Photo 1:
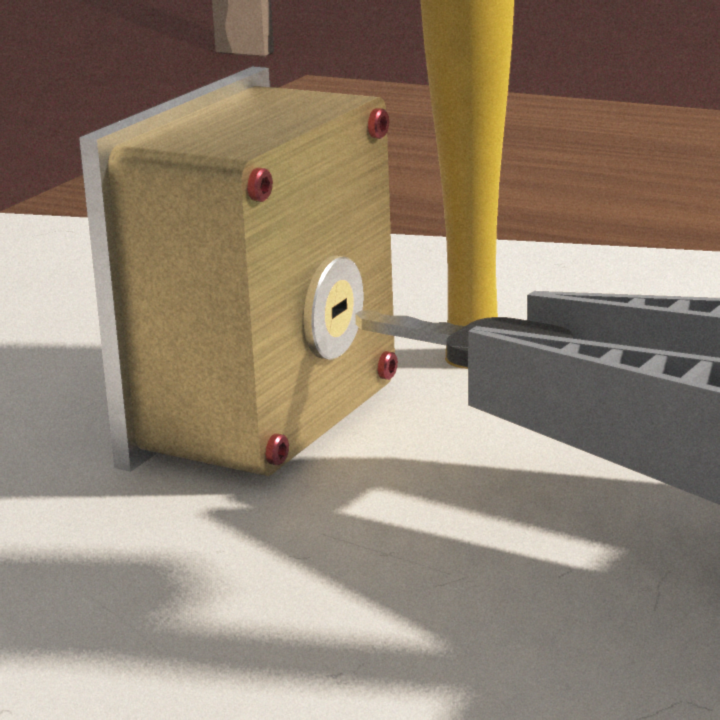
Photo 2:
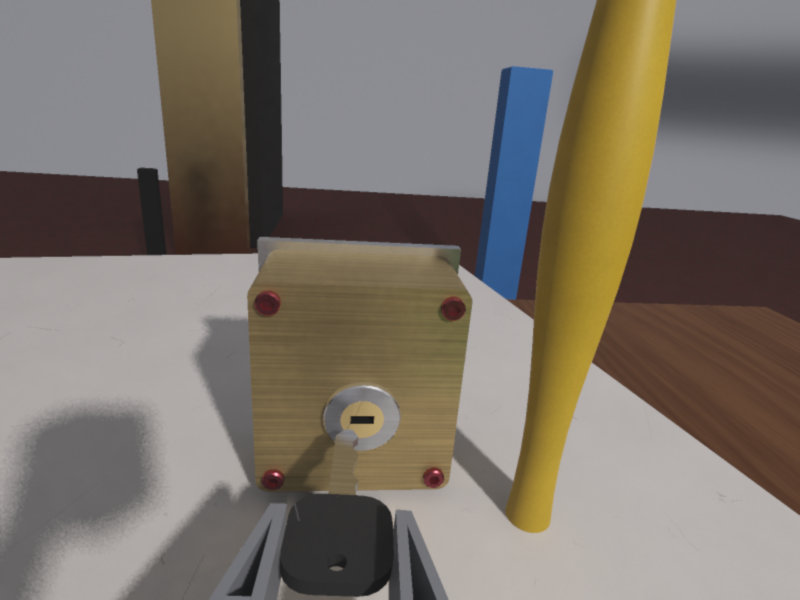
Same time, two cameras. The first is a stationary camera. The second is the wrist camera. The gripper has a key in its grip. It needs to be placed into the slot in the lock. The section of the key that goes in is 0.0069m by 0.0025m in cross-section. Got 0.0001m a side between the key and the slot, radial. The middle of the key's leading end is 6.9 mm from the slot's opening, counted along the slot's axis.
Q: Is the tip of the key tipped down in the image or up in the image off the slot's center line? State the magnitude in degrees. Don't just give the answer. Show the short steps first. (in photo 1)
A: Tip at x=357, y=317
20 mm back along its center line: x=438, y=332
If it were straight, that would be at x=440, y=330
The difference has a component of 1.9 px down in the image
At about 4.71 px/mm, that's 1.9 / 4.71 = 0.4 mm
Its back end leans asin(0.4 / 20) = 1° that way, so its tip points up in the image
Answer: 1 deg up

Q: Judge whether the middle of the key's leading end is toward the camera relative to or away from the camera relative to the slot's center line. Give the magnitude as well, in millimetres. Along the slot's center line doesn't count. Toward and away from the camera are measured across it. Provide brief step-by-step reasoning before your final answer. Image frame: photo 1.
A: Photo 1: tip at x=357, y=317, slot at x=339, y=308
Photo 2: tip at x=348, y=433, slot at x=362, y=419
Let g be the gap along the axis, d the offset away from photo 1's camera, and s the offset downward in photo 1
s ≈ 1.3 mm
In photo 1 it looks 4.3 mm out along the axis: 0.88 g + 0.47 d = 4.3
In photo 2 it looks -4.0 mm across the axis (right is positive): 0.89 d - 0.46 s = -4.0
Solving: g = 6.9 mm, d = -3.8 mm
Answer: 3.8 mm toward

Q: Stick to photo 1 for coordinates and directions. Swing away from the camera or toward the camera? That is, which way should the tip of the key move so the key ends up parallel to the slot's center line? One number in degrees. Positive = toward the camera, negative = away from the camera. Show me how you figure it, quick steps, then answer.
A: If it were straight, the key would be seen about 62° from end-on
It's seen about 60° from end-on
Its back end leans 62 - 60 = 2° toward the camera, so its tip points away from the camera
Answer: 2

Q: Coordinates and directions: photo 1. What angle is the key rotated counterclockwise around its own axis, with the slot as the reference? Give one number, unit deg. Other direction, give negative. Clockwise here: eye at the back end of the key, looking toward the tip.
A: -3

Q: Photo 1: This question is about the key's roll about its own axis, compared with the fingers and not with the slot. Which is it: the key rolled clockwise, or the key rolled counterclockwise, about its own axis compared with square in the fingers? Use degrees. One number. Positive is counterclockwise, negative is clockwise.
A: 0
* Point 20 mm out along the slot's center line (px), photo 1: x=419, y=321
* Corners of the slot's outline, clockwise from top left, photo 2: x=350, y=415, x=374, y=416, x=373, y=423, x=350, y=423
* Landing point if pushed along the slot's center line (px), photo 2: x=348, y=418
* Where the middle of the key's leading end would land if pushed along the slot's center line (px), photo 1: x=330, y=313

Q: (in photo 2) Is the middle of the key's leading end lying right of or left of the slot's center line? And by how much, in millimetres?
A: 4.0 mm left

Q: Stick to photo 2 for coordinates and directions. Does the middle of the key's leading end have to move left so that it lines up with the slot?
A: No
